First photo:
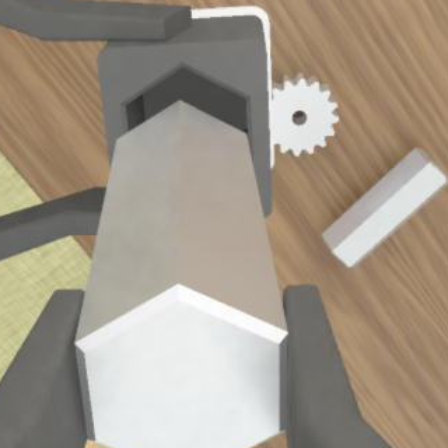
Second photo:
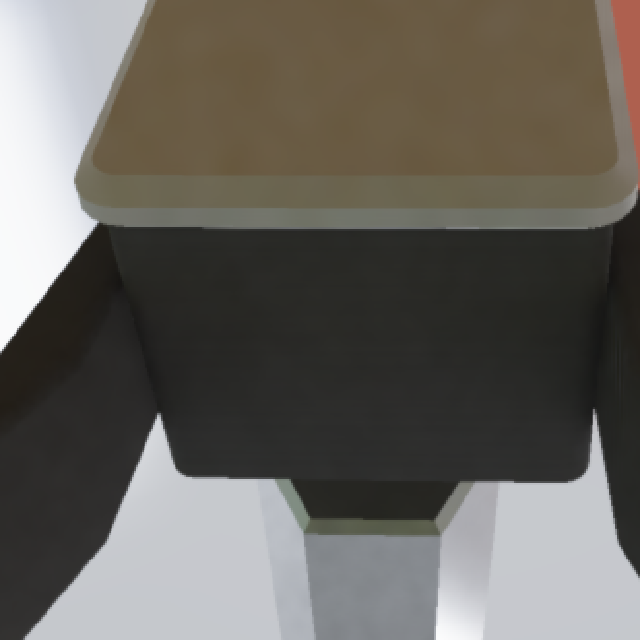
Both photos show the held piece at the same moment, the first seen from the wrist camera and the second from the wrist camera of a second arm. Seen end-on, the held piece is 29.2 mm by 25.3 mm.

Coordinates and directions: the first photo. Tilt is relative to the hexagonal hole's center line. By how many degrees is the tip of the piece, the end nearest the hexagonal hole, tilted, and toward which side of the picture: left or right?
4.1° to the left
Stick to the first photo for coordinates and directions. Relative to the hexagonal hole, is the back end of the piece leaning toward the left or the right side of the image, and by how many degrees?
Toward the right side, 4.1 degrees
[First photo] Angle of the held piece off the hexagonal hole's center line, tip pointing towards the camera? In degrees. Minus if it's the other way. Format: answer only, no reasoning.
1.6
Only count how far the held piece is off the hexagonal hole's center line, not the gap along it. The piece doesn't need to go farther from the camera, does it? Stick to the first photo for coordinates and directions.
No, it doesn't.
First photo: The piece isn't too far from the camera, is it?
Yes, it is.
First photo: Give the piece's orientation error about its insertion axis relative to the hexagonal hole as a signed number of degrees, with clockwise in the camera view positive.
1.6°
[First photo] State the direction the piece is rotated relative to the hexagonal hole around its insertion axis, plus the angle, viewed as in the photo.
clockwise, 1.6°
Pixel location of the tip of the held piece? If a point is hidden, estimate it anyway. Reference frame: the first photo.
(183, 169)
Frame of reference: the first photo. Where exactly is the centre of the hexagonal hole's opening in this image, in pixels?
(187, 137)
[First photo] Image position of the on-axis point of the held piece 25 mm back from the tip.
(183, 222)
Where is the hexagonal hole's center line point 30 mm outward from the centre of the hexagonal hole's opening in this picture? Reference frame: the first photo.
(178, 185)
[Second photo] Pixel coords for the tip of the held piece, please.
(376, 427)
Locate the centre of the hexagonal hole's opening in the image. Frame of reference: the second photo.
(389, 336)
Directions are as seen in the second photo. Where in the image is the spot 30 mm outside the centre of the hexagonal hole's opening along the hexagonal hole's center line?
(401, 502)
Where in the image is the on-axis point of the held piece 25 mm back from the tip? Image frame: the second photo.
(379, 538)
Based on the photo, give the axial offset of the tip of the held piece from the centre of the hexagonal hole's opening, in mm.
15
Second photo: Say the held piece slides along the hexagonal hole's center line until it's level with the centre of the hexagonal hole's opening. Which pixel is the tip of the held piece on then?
(369, 337)
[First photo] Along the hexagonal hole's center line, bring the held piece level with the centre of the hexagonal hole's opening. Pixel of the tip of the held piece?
(187, 146)
